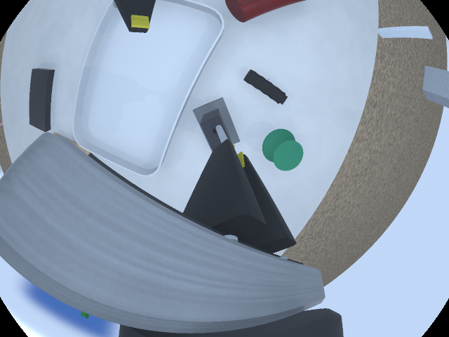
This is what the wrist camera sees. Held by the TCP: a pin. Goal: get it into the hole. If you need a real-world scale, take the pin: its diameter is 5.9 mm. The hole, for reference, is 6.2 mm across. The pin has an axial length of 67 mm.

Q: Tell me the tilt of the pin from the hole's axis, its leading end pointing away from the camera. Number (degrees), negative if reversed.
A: -9.2
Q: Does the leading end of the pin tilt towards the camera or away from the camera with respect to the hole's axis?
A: Towards
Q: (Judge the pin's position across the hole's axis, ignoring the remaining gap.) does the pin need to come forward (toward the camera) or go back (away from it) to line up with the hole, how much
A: back, 2.8 mm
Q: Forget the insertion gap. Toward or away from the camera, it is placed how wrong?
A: Too much toward the camera
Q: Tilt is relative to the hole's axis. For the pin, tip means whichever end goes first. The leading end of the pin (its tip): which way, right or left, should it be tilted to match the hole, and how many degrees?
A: Right, 8.3°
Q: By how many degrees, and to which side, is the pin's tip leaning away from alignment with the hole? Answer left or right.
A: 8.3 degrees, left
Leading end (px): (218, 127)
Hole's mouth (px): (215, 130)
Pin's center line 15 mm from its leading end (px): (221, 134)
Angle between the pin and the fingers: 13.3°
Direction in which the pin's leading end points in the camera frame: [-0.21, -0.61, 0.77]
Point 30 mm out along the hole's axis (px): (215, 140)
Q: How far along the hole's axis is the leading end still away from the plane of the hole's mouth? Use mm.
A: Can't tell exactly at this size: probably 0 to 4 mm. A closer look would settle it.
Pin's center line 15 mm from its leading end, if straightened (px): (219, 132)
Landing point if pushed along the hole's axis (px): (218, 127)
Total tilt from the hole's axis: 12.3°
